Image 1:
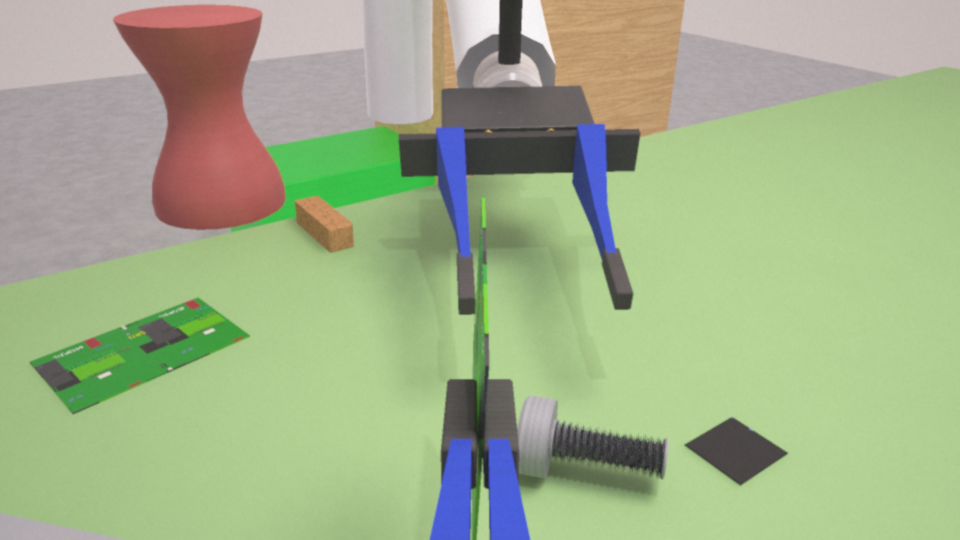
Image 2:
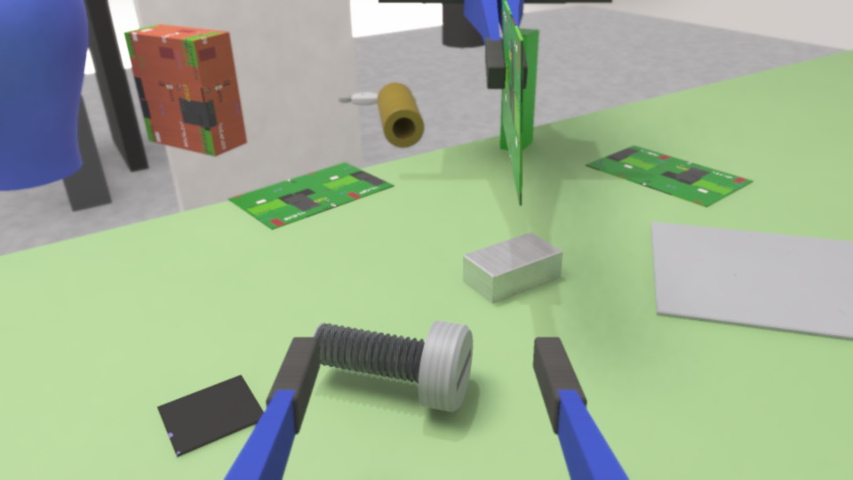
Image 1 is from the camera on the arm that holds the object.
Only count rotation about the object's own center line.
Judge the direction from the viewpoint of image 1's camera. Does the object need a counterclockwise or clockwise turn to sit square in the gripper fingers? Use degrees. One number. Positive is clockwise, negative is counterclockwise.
-3
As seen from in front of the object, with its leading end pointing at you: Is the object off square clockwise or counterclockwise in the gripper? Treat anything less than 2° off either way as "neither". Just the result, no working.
Counterclockwise
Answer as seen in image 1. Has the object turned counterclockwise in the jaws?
No
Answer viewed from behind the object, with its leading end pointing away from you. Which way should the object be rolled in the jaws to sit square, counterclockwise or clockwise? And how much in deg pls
Counterclockwise, 3°
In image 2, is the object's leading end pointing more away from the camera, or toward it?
Toward
